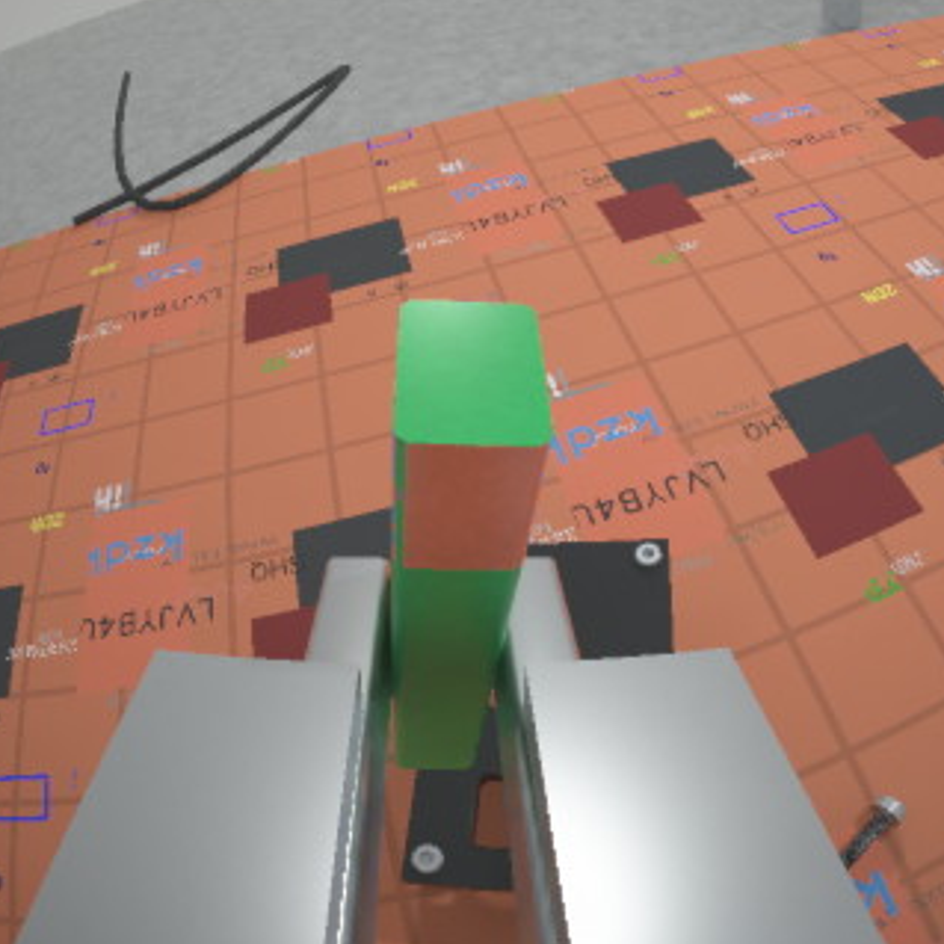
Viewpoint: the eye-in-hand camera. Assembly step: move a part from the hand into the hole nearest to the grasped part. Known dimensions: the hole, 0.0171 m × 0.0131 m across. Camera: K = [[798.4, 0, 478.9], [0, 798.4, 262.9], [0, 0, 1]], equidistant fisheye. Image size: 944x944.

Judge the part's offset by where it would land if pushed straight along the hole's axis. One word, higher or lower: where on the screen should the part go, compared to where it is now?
higher
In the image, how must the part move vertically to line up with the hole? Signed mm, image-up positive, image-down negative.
+3.1 mm
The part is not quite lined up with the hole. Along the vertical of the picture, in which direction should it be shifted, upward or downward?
Upward
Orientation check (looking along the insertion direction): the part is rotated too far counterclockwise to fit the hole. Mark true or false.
True
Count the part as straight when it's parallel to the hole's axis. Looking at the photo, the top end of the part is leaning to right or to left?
right
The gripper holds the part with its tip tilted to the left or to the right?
The tip is tilted to the left.
